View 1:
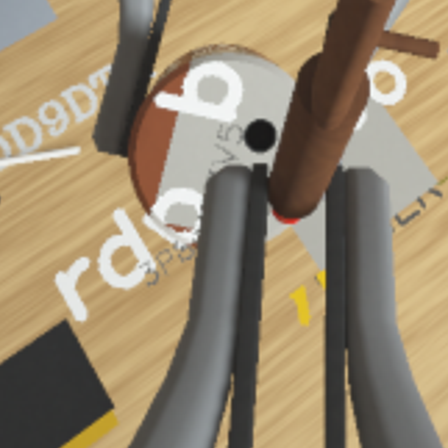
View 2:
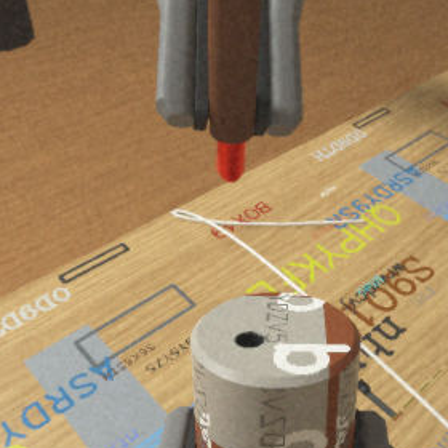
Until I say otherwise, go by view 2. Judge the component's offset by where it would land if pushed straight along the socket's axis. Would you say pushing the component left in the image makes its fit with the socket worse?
Yes
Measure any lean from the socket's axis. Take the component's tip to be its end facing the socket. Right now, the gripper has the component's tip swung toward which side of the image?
Left
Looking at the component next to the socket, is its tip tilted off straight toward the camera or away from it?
Its tip is tilted off away from the camera.
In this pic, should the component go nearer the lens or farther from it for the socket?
Nearer
